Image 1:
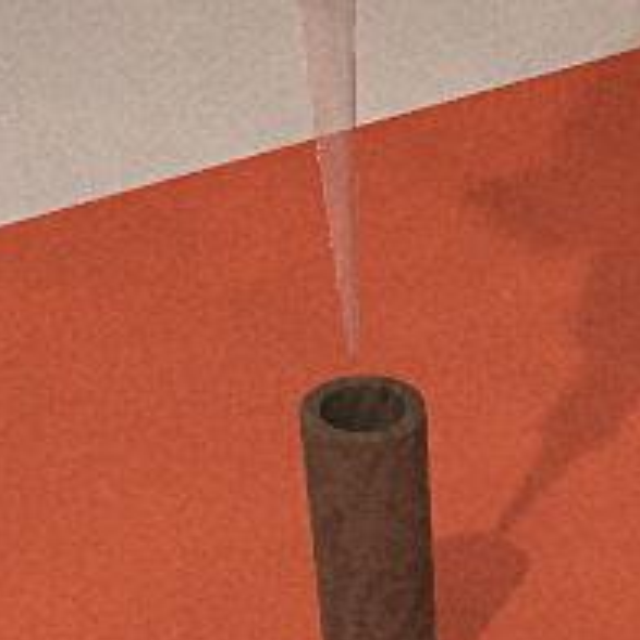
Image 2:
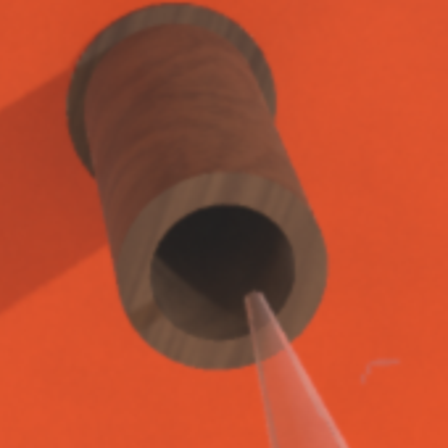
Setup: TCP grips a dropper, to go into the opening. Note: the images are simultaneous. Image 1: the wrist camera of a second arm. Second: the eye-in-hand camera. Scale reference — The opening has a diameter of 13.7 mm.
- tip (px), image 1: (353, 350)
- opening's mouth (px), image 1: (362, 408)
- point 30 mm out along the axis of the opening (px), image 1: (349, 220)
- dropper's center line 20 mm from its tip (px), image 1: (342, 221)
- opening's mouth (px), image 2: (222, 273)
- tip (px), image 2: (254, 299)
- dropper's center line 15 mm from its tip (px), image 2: (277, 363)
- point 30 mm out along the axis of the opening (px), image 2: (261, 399)
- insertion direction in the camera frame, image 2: [0.00, -0.42, 0.91]
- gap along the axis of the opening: 11.0 mm
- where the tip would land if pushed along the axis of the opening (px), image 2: (240, 257)
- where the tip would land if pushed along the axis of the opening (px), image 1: (358, 415)
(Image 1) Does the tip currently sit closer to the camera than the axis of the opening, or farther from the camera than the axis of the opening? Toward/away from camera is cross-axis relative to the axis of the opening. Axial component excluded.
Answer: closer
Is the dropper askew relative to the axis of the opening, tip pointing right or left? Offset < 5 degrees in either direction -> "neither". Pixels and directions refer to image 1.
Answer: neither
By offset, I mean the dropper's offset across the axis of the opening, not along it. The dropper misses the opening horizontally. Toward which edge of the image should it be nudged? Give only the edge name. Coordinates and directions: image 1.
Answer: right
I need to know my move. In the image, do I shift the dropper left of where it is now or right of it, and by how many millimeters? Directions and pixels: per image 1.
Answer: Right of it, 0.7 mm
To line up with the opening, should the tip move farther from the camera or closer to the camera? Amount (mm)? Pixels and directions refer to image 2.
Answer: 0.9 mm farther
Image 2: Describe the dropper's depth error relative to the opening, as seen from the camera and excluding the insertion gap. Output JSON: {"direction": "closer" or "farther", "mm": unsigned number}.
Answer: {"direction": "closer", "mm": 0.9}
